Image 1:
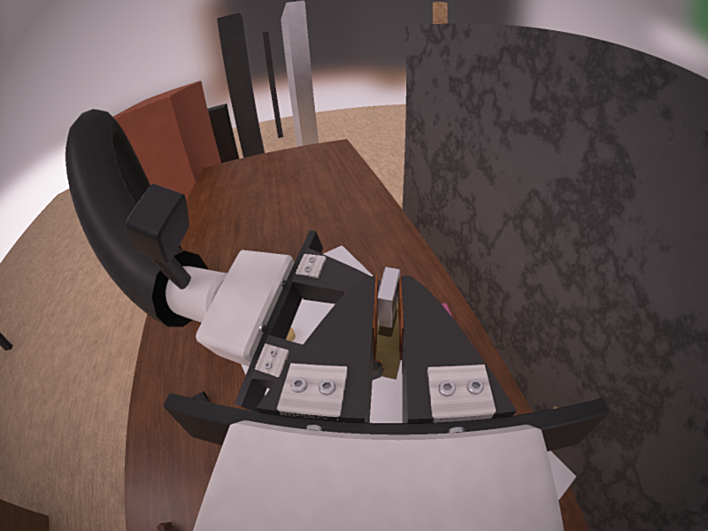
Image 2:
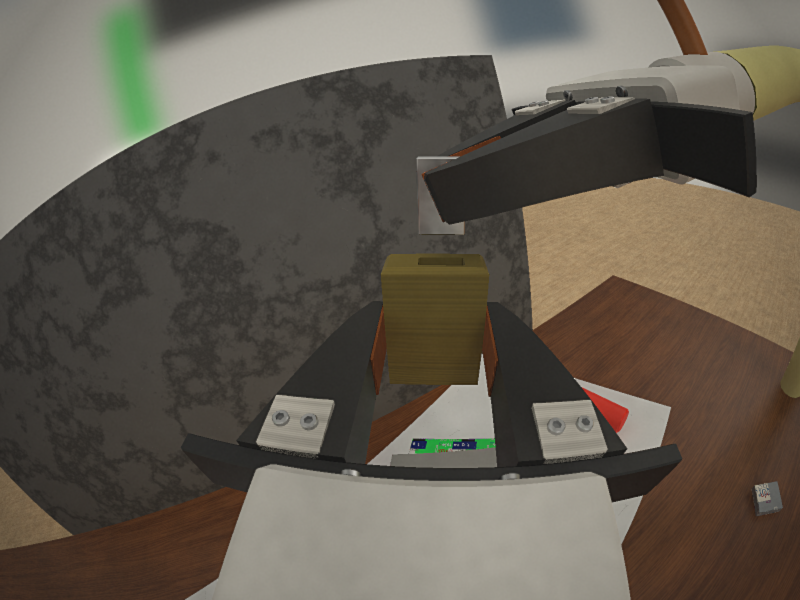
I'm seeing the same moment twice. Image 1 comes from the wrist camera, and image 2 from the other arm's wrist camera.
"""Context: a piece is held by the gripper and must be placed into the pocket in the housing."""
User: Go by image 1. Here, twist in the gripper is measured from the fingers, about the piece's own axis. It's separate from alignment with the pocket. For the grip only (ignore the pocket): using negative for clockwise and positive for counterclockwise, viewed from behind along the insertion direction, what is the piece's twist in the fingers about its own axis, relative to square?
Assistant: -12°
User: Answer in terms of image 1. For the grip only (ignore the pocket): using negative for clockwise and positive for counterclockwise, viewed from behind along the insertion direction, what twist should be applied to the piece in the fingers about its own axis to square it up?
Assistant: 12°
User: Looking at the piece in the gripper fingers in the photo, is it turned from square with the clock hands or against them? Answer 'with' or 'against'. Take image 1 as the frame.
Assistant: with
